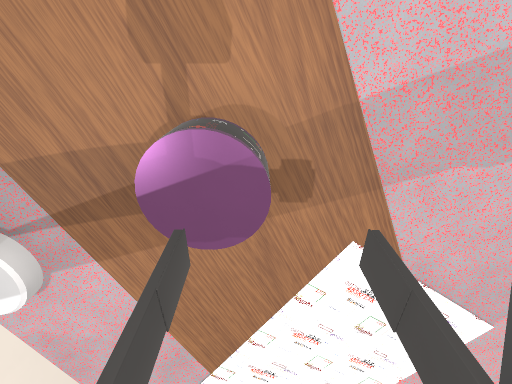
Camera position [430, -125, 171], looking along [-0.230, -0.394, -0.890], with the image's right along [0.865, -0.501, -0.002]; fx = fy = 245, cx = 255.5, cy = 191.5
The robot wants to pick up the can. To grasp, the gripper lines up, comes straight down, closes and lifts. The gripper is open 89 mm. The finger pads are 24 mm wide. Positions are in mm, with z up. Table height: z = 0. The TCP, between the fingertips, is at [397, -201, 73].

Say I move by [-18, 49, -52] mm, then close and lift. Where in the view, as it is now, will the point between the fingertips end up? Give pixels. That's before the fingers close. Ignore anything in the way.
[207, 152]

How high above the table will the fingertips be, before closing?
21 mm

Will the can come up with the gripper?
Yes

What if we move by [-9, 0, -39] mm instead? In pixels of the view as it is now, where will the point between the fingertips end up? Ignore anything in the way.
[259, 213]

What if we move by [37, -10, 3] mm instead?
[354, 236]
